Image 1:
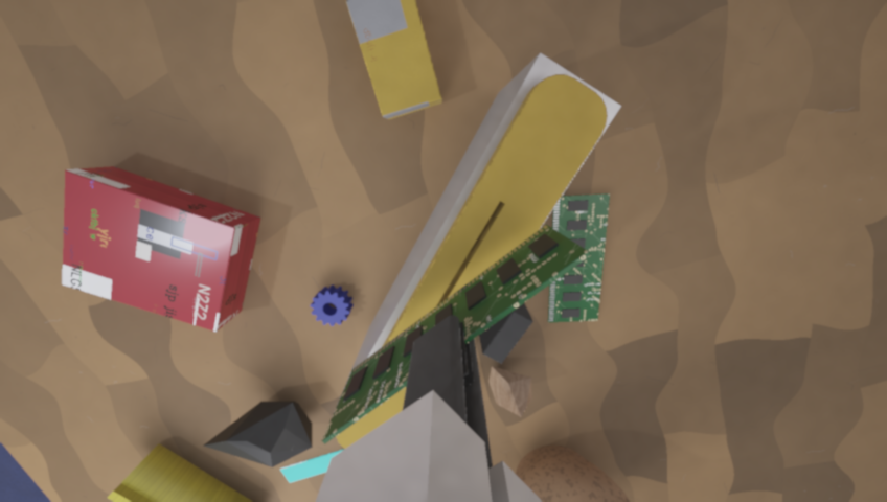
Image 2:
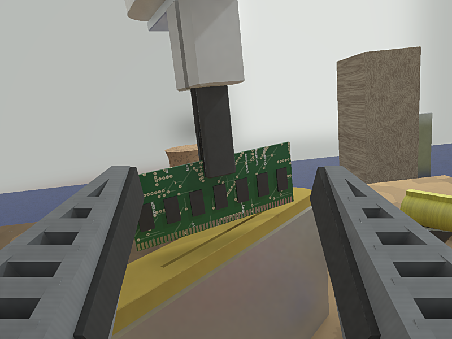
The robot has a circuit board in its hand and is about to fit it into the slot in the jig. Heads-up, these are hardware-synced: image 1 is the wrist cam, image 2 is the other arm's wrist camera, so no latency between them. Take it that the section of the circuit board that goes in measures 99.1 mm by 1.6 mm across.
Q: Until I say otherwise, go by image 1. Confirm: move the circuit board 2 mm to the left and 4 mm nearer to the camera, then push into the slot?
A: No. That move goes the wrong way. Tilt the circuit board's back end 3° further from the camera, pivoting on its leading end. Turn it 22° anticlockwise, as seen from its back end. Shift the circuit board 2 mm to the left and 4 mm further from the camera. Then slide it straight in.
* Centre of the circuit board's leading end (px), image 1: (445, 302)
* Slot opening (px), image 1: (439, 305)
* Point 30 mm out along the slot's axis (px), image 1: (438, 346)
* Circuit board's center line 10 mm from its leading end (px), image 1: (445, 312)
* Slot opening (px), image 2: (230, 229)
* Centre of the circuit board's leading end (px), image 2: (223, 223)
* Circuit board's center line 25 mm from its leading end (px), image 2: (218, 181)
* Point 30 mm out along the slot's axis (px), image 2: (224, 180)
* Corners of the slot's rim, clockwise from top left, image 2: (163, 264), (273, 204), (276, 204), (166, 265)
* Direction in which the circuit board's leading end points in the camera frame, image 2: [0.12, 0.96, 0.25]
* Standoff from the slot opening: 6 mm
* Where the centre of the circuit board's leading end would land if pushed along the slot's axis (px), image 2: (224, 232)
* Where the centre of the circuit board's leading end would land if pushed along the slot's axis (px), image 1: (445, 296)

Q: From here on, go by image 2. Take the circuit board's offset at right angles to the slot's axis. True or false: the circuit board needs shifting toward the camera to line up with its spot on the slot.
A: False

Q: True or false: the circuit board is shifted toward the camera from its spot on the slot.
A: True
